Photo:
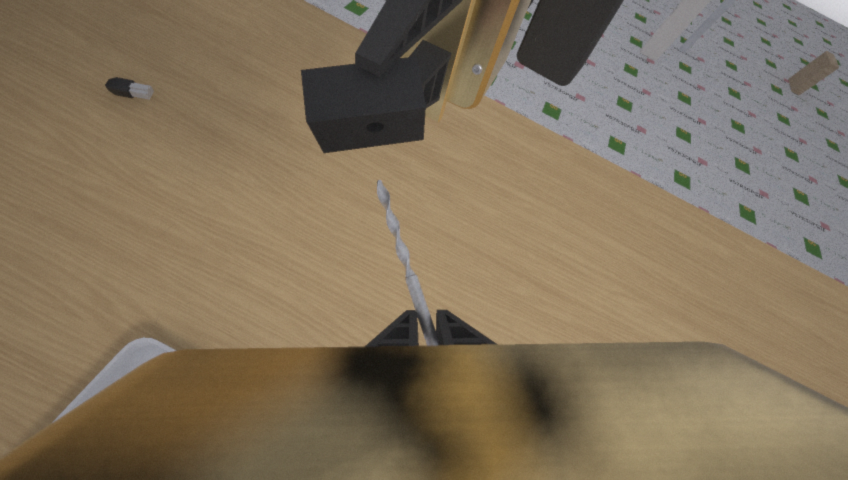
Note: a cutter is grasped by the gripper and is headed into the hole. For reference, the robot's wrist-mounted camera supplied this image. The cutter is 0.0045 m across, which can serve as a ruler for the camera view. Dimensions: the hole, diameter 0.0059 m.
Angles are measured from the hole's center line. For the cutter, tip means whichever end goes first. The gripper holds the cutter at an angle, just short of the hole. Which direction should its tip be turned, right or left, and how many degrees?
Right, 9.5 degrees

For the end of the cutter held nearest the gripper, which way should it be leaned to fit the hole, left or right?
left

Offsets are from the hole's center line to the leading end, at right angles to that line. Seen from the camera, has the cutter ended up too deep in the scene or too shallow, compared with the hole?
Too deep

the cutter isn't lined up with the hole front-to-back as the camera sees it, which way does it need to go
forward, toward the camera

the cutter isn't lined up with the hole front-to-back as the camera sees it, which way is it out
back, away from the camera
